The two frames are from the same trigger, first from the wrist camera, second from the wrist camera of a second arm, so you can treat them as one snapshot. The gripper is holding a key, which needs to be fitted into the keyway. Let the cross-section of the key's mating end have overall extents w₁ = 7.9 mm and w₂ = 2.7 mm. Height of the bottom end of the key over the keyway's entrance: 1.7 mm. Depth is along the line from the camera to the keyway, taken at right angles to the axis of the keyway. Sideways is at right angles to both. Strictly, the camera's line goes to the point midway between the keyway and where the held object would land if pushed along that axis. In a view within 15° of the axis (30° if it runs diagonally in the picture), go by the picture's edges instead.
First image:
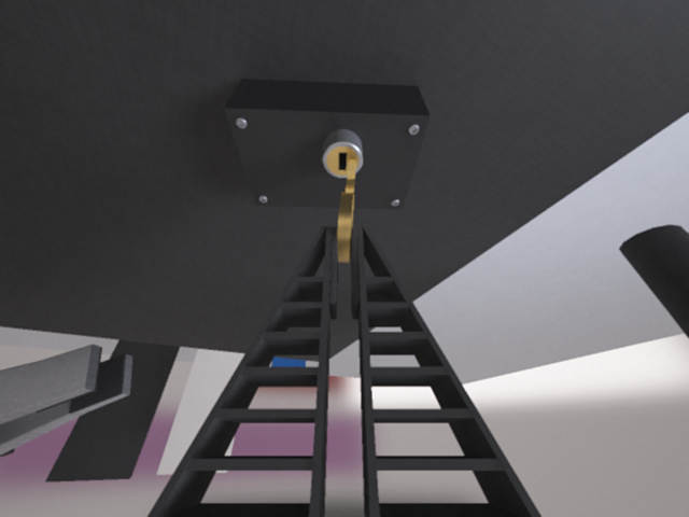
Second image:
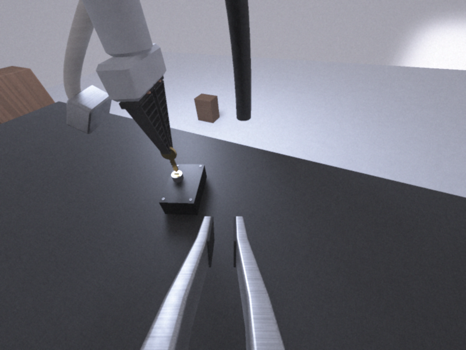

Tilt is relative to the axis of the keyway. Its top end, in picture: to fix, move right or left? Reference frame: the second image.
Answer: right
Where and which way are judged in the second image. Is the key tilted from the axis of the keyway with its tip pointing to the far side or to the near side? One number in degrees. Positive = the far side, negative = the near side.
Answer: 4
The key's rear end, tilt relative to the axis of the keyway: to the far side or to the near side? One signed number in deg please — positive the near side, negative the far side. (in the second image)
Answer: 4
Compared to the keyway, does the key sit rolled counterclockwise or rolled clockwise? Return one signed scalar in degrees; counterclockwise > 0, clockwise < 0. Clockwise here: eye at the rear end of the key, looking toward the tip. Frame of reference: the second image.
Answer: 2
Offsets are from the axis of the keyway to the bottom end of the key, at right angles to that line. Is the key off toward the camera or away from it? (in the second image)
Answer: away
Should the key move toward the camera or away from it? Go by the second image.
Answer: toward
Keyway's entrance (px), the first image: (342, 161)
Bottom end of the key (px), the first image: (352, 161)
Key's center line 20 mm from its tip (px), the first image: (349, 192)
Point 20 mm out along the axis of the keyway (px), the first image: (342, 192)
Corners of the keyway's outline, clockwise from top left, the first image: (338, 152), (347, 152), (346, 170), (338, 170)
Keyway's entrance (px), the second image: (176, 174)
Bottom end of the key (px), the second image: (176, 171)
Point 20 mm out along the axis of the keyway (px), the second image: (173, 164)
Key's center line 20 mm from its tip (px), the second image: (172, 162)
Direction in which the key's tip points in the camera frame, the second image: [0.06, 0.65, 0.76]
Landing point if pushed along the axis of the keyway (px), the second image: (176, 172)
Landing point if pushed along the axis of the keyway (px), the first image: (352, 159)
